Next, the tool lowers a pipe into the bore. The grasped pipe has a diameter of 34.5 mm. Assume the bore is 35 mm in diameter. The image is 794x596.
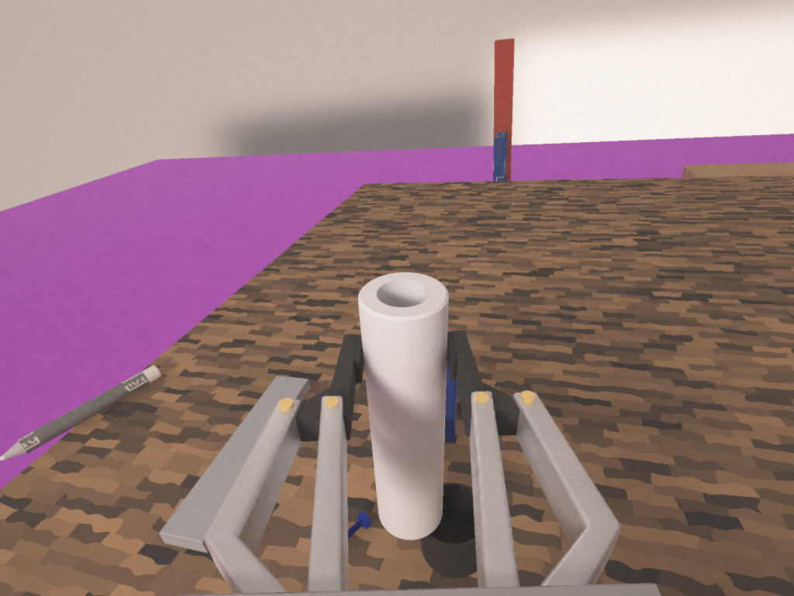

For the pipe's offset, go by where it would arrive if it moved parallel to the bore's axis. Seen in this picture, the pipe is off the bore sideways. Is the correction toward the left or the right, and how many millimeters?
Toward the right, 22.5 mm

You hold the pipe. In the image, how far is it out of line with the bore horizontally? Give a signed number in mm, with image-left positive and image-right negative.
+22.5 mm

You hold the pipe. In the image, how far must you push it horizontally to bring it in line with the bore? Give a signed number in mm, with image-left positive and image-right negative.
-22.5 mm

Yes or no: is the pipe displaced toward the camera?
No

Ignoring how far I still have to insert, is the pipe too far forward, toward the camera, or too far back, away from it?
It's too far back.

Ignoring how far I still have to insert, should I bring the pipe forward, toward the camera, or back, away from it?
I should bring it forward.

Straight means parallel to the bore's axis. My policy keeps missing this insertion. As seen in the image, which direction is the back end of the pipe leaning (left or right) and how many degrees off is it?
Right, 3.3 degrees

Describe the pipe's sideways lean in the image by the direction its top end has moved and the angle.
Right, 3.3°

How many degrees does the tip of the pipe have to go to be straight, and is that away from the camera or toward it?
2.7°, toward the camera

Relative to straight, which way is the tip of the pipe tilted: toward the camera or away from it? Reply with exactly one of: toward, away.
away

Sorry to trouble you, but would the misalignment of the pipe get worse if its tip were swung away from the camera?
Yes
